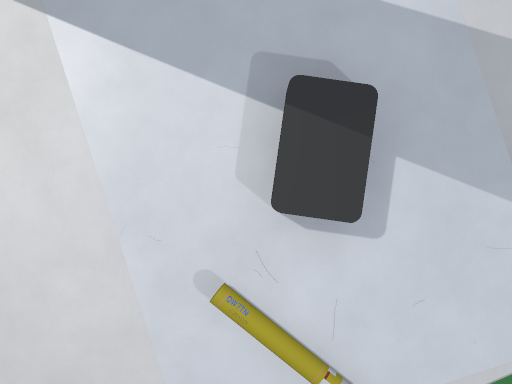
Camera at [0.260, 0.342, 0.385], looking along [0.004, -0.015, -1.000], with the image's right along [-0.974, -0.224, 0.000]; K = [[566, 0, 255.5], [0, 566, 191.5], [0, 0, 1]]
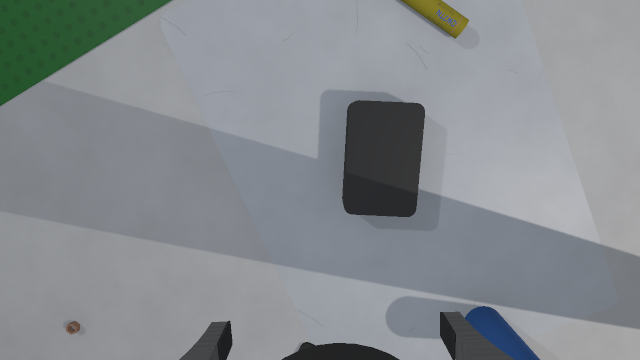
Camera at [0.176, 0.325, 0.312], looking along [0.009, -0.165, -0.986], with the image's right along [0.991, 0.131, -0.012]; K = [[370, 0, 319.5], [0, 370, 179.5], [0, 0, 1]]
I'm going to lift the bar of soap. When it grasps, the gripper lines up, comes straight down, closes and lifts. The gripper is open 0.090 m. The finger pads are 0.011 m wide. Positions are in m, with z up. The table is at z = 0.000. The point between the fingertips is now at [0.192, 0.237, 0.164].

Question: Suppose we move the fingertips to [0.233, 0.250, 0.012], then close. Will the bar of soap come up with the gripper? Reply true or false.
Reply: false

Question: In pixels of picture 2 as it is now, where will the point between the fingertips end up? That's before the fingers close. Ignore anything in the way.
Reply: [380, 218]
